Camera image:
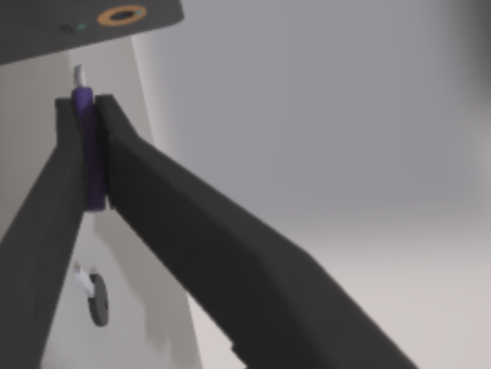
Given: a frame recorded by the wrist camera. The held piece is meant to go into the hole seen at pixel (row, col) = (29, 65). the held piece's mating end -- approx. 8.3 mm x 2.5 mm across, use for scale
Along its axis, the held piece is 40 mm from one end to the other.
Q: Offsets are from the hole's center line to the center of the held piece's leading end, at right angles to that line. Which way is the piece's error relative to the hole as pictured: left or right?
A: Right
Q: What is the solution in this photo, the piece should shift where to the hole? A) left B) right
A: A
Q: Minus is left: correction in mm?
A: -1.6 mm
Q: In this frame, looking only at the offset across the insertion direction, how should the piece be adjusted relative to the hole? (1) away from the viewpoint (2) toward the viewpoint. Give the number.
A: 2
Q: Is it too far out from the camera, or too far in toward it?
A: Too far out from the camera, 13.3 mm.
